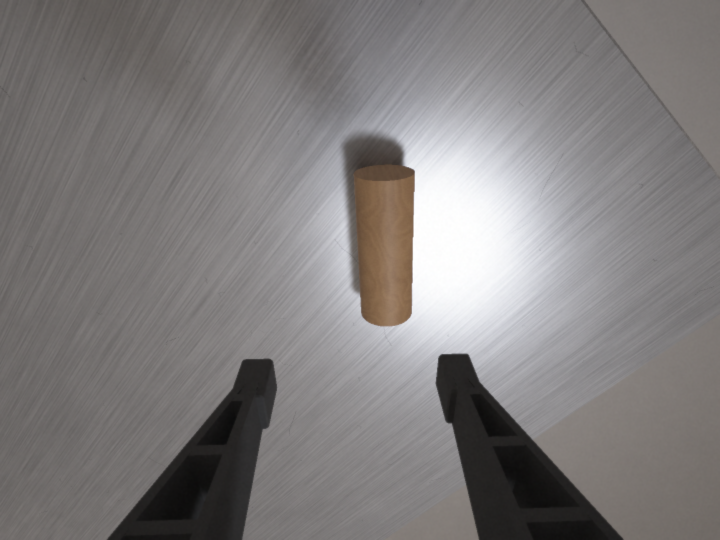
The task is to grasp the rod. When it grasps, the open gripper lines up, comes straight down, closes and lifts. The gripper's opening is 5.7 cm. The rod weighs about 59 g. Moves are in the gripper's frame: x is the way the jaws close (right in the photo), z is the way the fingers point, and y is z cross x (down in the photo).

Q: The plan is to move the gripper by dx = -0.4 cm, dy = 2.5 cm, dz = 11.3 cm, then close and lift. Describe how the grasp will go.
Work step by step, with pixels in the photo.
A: Open fingertips: [302, 276] and [392, 274]
Their height above the table: 2.9 cm
Way in: a finger hits the rod at [394, 287].
Answer: A finger hits the rod on the way in.
